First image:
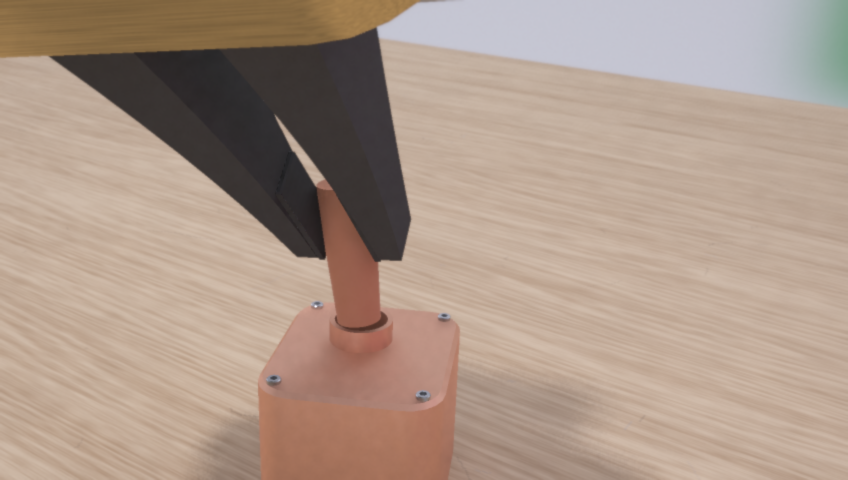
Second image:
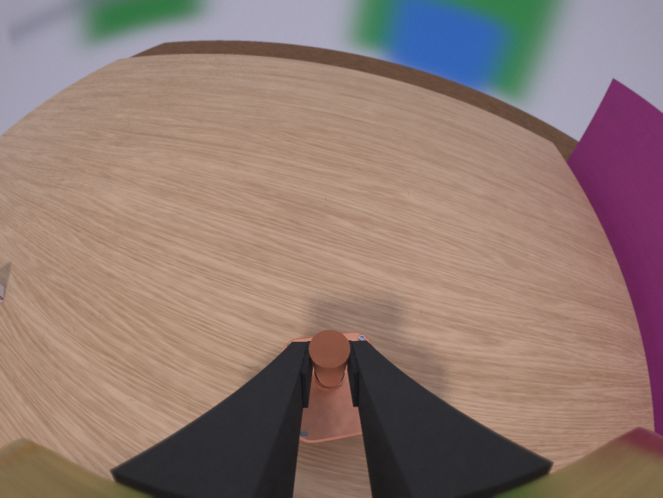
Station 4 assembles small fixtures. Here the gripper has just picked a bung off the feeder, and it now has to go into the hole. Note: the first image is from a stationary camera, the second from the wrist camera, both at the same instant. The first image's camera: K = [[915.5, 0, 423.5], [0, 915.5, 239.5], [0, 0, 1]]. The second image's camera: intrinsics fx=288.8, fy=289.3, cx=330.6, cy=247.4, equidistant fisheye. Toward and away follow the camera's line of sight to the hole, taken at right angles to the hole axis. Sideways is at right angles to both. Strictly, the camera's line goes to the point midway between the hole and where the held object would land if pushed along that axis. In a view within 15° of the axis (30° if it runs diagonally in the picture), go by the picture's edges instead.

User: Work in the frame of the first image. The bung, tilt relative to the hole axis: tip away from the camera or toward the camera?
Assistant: Toward
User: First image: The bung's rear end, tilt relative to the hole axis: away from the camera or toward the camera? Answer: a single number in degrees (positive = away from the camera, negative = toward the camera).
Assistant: 3.2
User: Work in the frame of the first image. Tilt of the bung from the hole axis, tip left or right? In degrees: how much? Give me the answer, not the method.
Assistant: Right, 6.4°
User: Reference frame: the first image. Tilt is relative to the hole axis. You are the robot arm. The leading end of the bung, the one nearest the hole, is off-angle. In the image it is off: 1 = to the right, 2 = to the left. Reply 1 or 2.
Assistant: 1
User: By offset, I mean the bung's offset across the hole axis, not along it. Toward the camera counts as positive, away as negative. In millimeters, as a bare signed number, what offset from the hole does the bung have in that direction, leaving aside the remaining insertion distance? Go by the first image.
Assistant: 1.8
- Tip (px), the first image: (359, 318)
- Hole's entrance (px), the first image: (361, 318)
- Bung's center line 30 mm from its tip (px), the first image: (348, 219)
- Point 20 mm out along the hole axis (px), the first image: (362, 255)
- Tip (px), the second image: (330, 374)
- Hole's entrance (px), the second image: (329, 371)
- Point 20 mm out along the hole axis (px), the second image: (334, 360)
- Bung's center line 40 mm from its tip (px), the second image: (329, 349)
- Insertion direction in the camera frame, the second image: [-0.12, 0.62, 0.77]
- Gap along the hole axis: 0.9 mm
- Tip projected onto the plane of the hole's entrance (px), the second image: (329, 375)
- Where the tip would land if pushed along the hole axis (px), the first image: (359, 321)
